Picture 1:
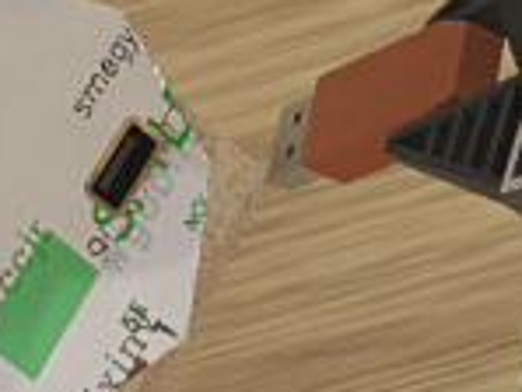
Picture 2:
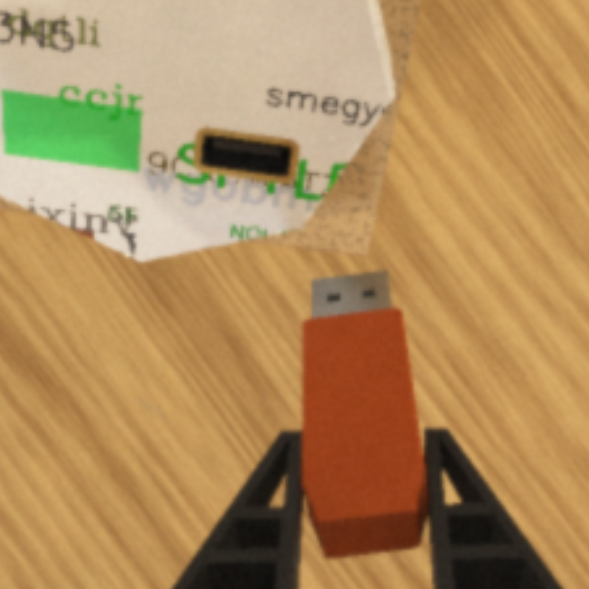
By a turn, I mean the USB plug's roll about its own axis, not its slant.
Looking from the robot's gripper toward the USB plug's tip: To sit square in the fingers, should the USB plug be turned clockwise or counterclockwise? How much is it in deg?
clockwise, 6°
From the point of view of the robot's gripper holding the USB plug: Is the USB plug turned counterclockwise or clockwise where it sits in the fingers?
counterclockwise
